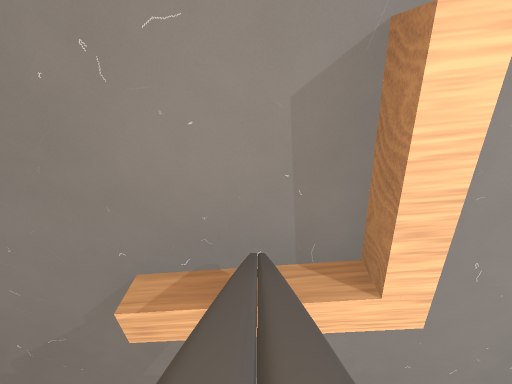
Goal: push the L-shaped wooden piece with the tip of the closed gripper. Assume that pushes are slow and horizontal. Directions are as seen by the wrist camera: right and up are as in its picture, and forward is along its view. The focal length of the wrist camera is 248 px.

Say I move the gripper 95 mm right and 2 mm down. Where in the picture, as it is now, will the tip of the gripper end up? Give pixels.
[461, 268]

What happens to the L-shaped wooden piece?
It slides along with almost no turn.
